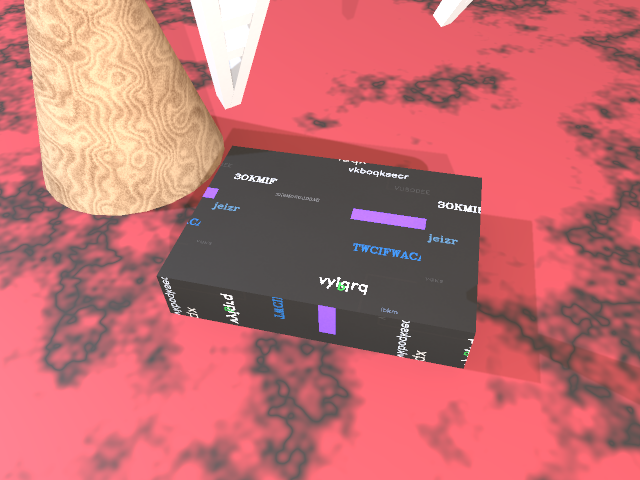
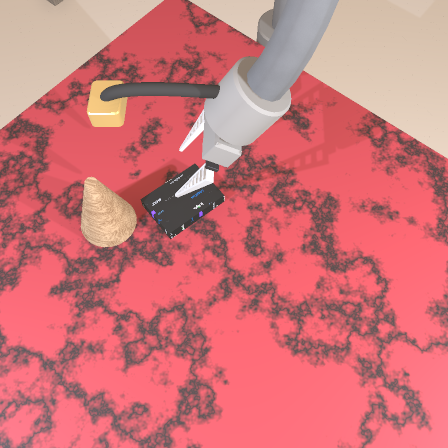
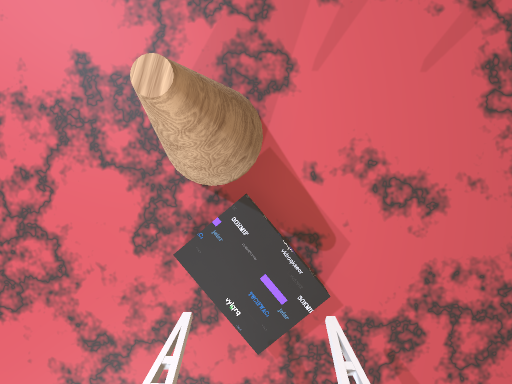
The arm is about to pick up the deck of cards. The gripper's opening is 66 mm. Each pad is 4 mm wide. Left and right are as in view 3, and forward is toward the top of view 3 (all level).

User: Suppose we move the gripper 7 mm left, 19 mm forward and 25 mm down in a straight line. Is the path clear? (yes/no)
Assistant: yes
